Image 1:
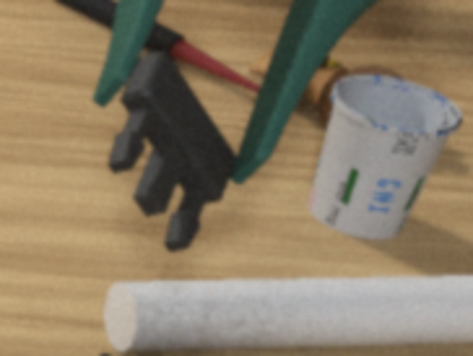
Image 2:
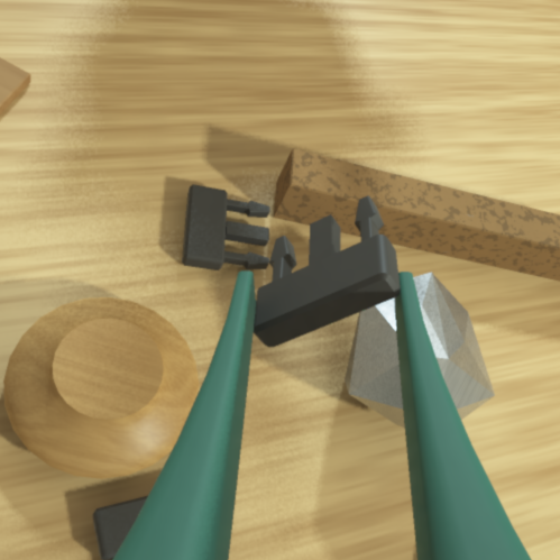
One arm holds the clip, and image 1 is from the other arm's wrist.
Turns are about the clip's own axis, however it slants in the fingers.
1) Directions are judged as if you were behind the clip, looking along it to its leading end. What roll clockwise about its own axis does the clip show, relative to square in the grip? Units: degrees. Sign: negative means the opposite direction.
-30.4

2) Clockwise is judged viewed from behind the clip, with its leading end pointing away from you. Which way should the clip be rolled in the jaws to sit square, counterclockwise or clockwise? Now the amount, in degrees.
Clockwise, 30.4 degrees
